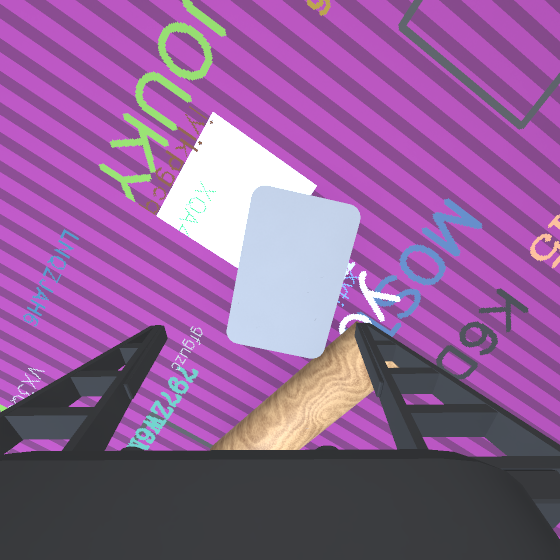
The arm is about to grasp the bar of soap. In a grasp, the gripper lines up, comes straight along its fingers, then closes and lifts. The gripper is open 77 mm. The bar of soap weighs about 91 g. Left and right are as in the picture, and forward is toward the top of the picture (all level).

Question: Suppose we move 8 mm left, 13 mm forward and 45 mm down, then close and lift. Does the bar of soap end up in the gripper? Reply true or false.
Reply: false

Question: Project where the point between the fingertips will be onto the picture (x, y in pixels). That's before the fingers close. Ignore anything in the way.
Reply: [252, 276]
